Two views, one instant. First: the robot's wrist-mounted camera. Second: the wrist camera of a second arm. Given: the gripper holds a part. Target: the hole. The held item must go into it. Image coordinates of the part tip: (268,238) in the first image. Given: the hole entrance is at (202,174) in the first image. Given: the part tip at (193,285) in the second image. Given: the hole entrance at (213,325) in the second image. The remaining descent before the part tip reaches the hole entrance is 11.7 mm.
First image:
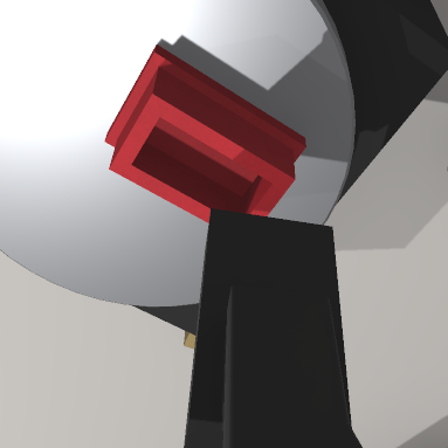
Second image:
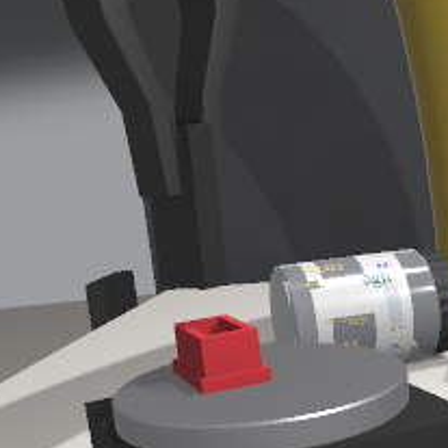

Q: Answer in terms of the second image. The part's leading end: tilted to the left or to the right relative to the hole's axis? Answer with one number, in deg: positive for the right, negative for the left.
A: -1

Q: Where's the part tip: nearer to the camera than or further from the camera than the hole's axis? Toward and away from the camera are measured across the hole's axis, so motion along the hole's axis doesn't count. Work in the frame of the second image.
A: further

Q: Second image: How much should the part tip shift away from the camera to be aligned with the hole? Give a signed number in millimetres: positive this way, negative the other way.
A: -14.1

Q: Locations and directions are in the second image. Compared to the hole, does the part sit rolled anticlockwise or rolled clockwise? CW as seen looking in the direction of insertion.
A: anticlockwise

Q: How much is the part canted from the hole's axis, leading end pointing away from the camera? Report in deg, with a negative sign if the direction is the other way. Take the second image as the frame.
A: 0
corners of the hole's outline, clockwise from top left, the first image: (159,117), (272,183), (241,225), (131,164)
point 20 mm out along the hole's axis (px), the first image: (197,229)
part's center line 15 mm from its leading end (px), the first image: (267,285)
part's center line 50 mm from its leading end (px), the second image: (177,137)
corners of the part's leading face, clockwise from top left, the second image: (160,287), (182,282), (227,284), (205,290)
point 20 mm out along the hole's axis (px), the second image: (205,264)
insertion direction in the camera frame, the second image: [0.13, 0.94, 0.31]
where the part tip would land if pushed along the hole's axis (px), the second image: (197,319)
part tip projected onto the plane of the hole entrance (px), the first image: (267,206)

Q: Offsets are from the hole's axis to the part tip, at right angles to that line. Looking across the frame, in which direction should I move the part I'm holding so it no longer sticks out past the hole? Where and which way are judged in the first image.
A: To the left.
